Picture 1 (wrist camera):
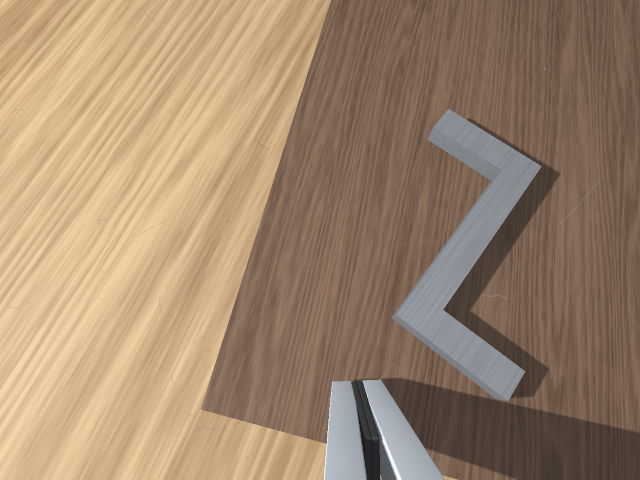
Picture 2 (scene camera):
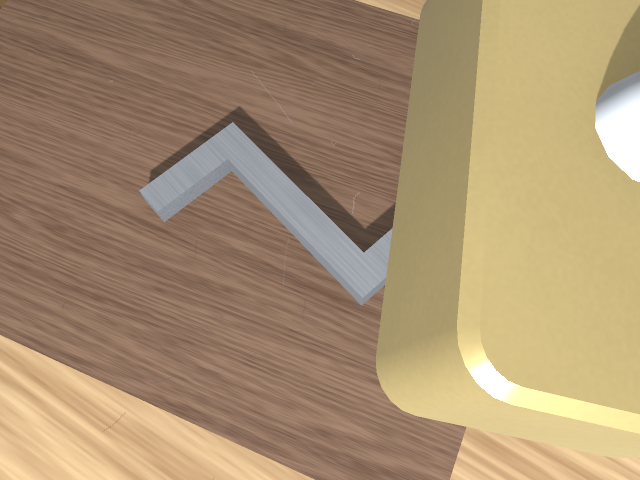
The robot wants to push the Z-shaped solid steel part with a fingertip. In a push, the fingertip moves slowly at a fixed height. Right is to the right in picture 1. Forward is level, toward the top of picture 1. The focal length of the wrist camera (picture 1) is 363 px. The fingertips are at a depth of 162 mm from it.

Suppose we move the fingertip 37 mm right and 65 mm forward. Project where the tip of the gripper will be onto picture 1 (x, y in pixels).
(426, 259)

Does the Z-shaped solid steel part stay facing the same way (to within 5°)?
No.
